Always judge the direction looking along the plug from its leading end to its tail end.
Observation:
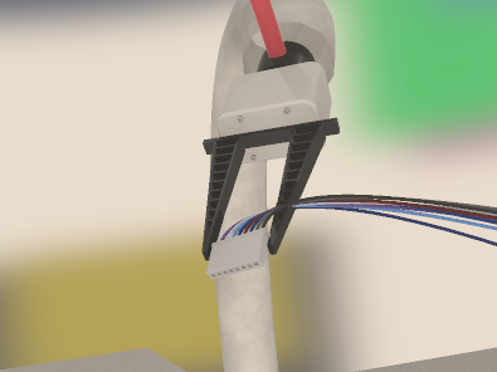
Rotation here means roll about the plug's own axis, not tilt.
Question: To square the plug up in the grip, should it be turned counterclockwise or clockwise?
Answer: clockwise
